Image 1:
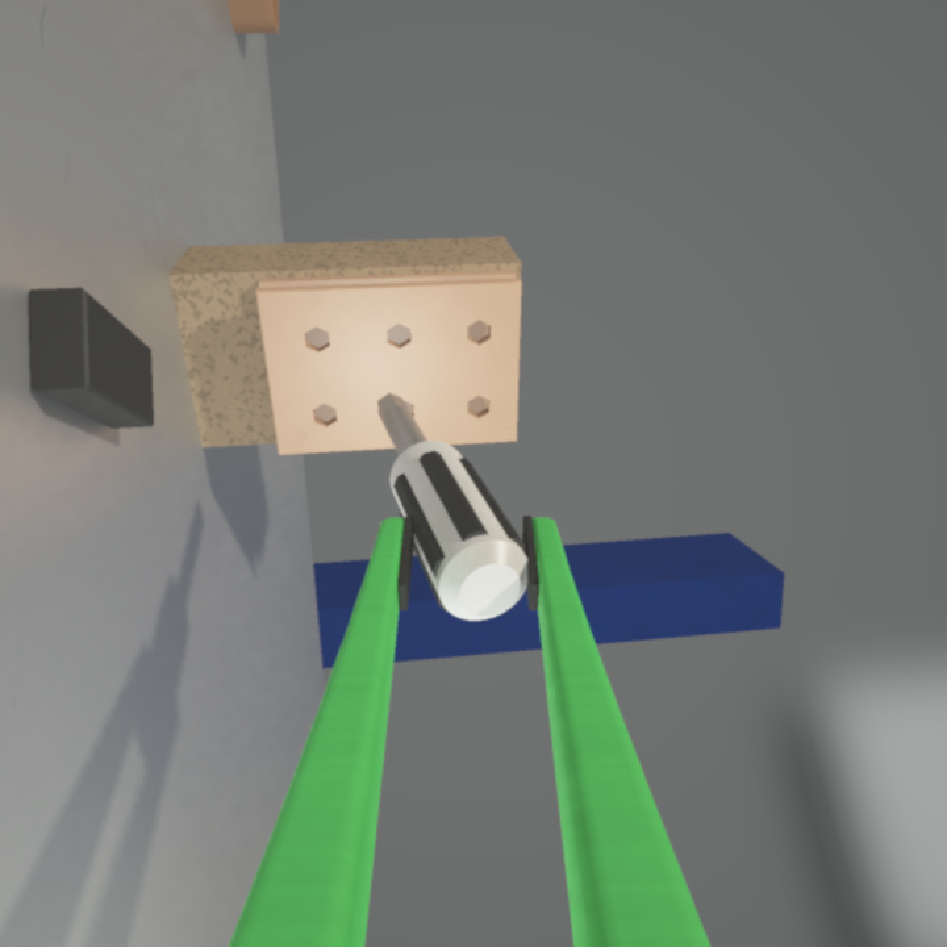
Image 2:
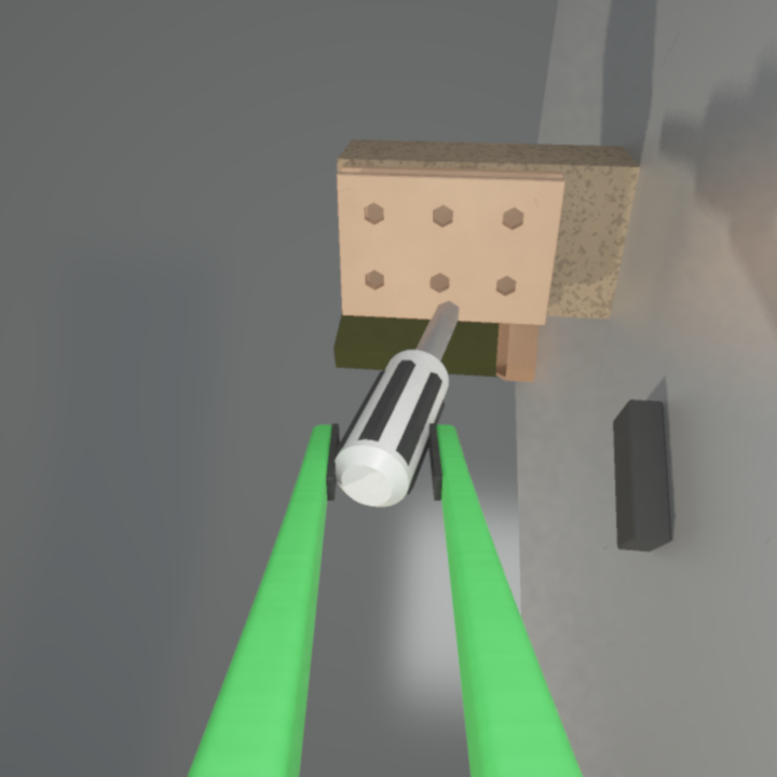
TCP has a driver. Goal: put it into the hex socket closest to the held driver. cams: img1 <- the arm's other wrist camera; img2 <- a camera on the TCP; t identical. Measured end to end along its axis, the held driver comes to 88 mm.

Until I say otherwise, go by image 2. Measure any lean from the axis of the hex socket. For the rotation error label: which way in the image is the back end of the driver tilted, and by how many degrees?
Left, 10°
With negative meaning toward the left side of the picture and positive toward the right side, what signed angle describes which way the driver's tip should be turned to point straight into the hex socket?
-10°
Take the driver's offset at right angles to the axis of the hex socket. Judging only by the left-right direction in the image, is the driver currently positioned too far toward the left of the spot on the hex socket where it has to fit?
No
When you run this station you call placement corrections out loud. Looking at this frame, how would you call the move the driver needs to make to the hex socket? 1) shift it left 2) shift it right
1
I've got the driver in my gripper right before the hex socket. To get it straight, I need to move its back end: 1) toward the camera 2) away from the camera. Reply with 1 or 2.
1
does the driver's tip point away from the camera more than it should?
no
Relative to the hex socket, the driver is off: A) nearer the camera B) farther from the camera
A
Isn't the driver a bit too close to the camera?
Yes
